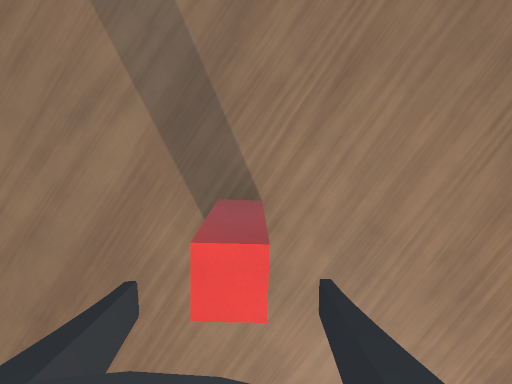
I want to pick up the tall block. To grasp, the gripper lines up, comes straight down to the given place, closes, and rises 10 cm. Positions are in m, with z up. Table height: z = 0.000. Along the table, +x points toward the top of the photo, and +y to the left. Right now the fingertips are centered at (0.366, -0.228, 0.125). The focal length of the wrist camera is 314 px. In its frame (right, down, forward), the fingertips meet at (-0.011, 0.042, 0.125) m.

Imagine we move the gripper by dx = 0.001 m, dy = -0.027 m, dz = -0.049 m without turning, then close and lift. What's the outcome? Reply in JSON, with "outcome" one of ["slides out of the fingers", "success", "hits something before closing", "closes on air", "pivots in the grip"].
{"outcome": "hits something before closing"}

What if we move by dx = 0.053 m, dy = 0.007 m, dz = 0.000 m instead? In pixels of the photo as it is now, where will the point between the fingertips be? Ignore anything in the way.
(208, 163)

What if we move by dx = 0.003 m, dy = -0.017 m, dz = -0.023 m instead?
(268, 266)
